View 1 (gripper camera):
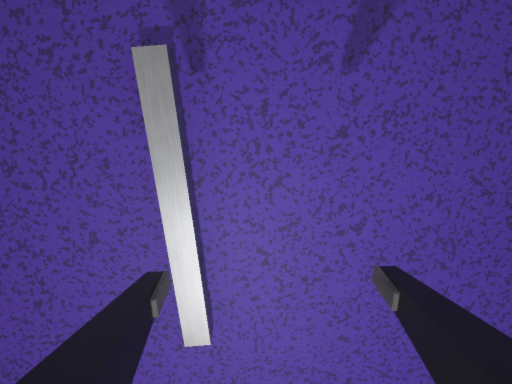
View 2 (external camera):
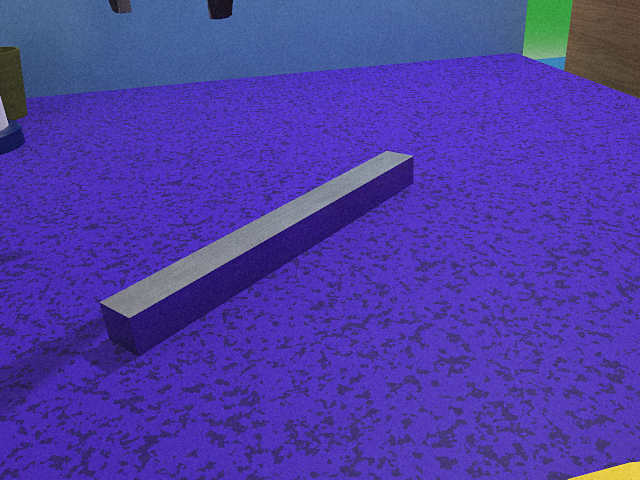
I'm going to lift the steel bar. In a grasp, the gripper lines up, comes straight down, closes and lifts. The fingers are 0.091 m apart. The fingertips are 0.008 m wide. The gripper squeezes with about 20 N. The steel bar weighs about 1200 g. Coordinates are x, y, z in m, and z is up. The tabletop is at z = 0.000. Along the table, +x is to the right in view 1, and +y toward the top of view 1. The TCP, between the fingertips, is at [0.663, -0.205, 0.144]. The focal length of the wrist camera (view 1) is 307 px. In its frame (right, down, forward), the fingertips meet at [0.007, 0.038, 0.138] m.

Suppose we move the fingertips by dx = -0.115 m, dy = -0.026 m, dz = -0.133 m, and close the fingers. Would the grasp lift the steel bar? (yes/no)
no

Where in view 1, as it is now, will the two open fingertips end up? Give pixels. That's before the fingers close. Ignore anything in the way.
[76, 219] and [181, 217]

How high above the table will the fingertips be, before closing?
0.011 m
